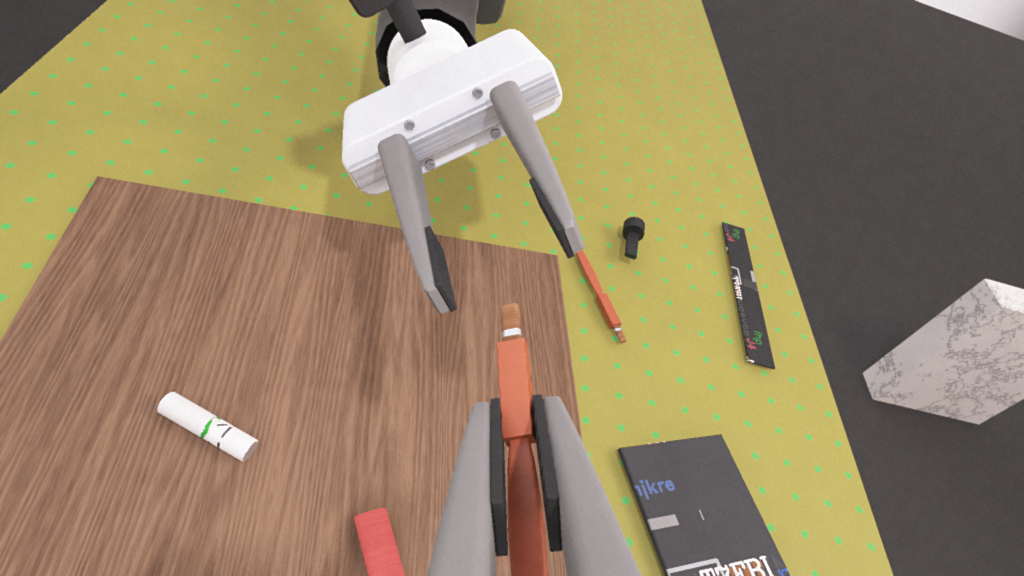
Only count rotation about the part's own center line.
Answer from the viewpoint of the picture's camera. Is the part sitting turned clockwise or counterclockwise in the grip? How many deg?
11° counterclockwise

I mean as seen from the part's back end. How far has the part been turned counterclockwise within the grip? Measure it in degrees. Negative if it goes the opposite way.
11

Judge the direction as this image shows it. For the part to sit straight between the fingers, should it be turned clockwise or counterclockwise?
Clockwise

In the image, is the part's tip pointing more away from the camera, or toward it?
Away
